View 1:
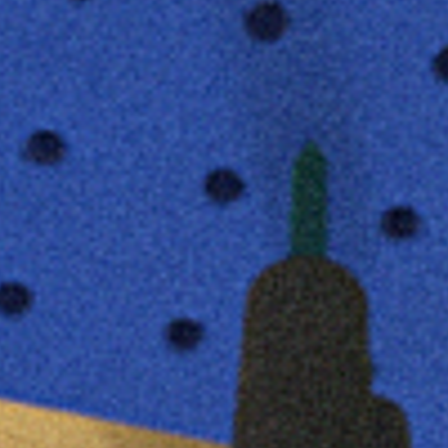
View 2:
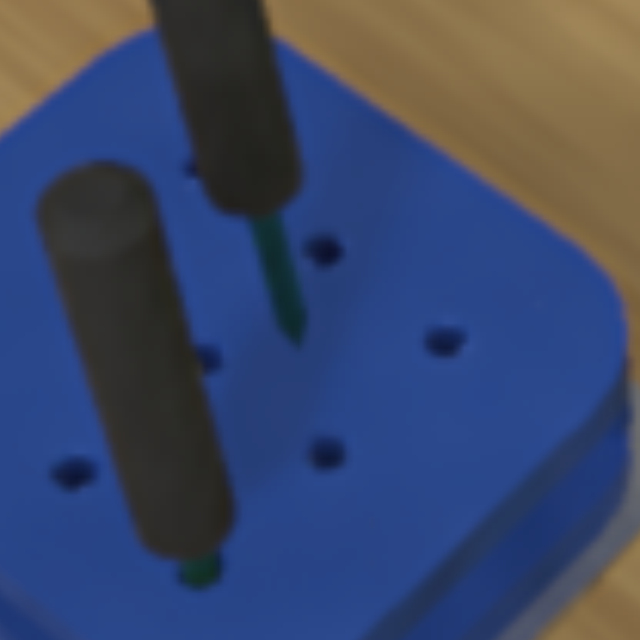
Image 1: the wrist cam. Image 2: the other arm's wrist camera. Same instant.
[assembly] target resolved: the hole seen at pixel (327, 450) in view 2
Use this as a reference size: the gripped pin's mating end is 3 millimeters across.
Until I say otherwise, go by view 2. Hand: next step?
Shift the gripped pin 0.6 mm right and 11.6 mm to the near side. Then slide it straight in.
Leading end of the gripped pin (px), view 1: (311, 141)
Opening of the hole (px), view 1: (401, 225)
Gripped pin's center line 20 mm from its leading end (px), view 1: (307, 267)
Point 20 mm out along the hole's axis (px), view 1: (422, 360)
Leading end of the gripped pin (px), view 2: (299, 347)
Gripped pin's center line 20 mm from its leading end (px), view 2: (264, 216)
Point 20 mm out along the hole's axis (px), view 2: (302, 326)
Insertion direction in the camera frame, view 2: [-0.03, 0.58, 0.82]
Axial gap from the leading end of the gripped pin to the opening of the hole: 0.2 mm
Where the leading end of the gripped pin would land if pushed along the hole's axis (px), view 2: (299, 348)
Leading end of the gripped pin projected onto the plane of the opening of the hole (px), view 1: (311, 140)
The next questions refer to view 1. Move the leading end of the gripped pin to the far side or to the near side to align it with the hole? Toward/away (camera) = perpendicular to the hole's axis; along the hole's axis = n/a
Far side
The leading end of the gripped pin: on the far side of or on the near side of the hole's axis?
Near side
